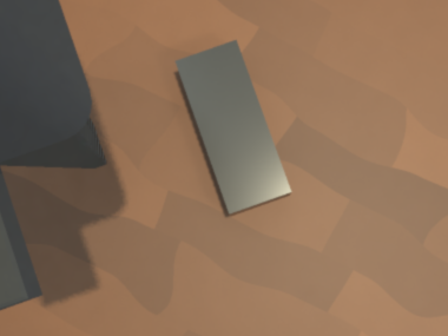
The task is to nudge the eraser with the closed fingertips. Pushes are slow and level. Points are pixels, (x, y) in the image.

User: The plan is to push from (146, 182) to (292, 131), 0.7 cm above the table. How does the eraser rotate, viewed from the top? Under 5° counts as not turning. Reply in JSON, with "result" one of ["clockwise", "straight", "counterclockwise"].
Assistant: {"result": "counterclockwise"}

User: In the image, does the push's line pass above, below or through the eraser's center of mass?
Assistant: Below it

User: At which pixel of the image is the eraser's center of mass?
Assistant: (233, 130)

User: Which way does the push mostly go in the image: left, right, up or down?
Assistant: right
